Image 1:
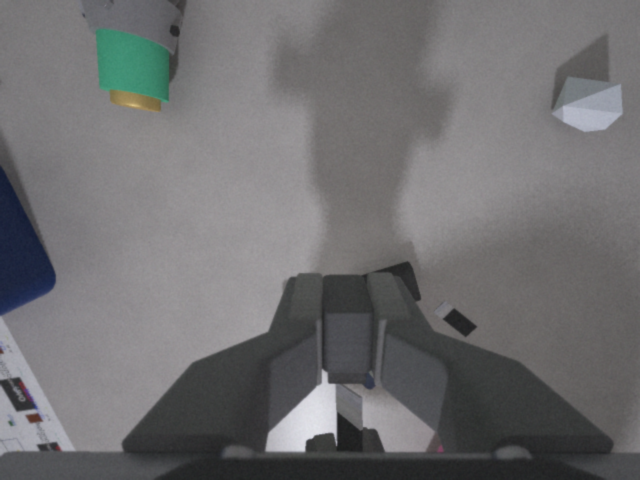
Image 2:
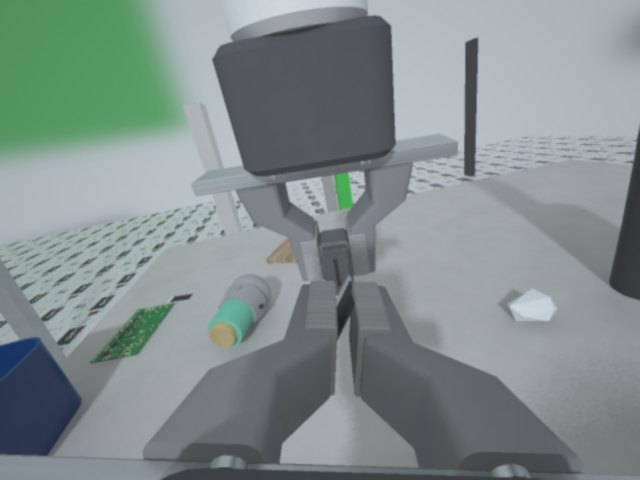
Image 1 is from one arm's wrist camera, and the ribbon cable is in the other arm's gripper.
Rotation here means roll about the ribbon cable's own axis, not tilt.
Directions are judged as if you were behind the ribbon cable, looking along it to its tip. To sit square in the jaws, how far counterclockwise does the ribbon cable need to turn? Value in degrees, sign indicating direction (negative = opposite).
24
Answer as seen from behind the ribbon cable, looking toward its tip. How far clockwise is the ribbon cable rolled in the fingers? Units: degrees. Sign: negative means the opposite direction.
24
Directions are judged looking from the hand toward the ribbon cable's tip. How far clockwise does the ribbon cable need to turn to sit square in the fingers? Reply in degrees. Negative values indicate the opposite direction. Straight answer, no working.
-24
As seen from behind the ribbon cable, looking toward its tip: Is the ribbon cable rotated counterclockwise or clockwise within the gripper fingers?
Clockwise
